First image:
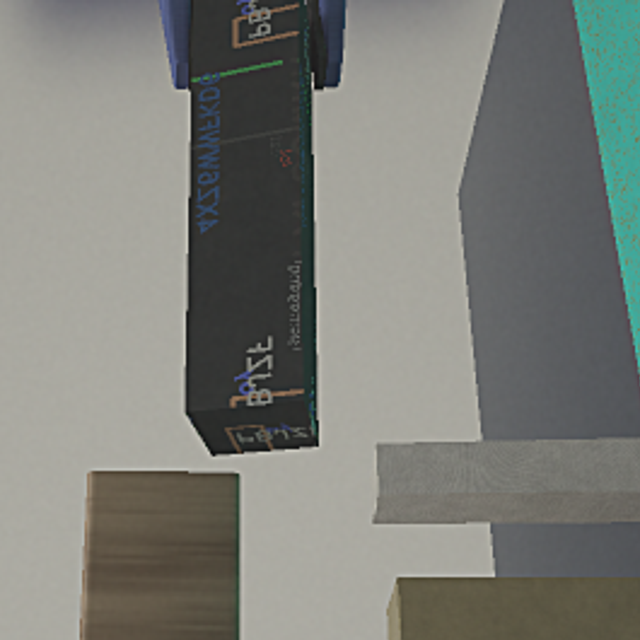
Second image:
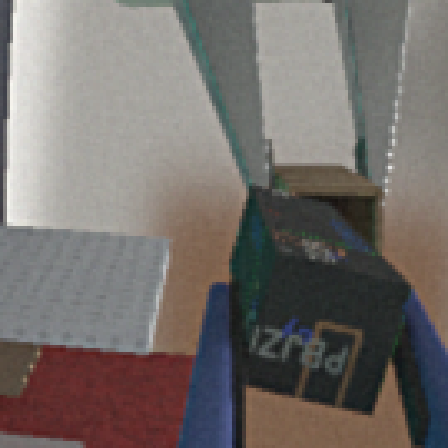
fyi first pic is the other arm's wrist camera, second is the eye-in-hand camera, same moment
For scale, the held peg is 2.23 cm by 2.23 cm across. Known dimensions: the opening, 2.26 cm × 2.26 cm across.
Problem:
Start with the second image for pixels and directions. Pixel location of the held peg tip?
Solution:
(279, 233)

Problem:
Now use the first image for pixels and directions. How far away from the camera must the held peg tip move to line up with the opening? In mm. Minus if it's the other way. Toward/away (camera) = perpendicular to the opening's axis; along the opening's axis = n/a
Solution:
+2.1

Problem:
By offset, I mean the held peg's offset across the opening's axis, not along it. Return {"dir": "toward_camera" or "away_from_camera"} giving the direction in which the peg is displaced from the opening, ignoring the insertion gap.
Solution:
{"dir": "toward_camera"}

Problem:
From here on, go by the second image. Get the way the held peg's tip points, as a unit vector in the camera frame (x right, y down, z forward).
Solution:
[0.00, -0.19, 0.98]

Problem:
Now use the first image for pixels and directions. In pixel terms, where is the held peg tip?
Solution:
(254, 430)

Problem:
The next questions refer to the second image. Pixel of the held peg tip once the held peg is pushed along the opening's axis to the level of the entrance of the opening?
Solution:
(275, 226)

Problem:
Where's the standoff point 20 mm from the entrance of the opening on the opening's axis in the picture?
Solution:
(345, 246)

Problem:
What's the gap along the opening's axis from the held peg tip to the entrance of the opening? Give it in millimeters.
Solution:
13.3 mm

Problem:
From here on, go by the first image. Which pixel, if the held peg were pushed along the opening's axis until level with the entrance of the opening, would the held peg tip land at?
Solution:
(254, 494)

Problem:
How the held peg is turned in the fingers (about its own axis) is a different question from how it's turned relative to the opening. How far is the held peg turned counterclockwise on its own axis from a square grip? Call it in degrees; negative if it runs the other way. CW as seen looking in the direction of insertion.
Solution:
-15

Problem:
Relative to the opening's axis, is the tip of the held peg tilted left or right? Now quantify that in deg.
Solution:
0 degrees

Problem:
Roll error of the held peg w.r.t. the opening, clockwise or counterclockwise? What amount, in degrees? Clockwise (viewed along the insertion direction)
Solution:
15 degrees clockwise

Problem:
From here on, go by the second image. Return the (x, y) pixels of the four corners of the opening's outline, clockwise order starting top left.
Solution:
(296, 194), (374, 195), (372, 272), (295, 273)

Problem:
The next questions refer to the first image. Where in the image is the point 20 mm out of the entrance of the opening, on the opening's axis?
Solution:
(168, 403)

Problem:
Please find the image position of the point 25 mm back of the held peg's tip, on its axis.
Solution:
(254, 316)

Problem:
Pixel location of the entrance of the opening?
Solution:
(165, 497)

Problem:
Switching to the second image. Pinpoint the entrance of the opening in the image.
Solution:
(335, 234)

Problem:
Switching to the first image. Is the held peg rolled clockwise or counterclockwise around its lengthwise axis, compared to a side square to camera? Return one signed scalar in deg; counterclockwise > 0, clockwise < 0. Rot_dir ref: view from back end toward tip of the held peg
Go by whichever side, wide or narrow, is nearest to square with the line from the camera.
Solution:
-11

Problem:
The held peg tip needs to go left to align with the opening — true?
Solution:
Yes

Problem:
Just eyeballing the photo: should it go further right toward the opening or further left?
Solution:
It should go further left.
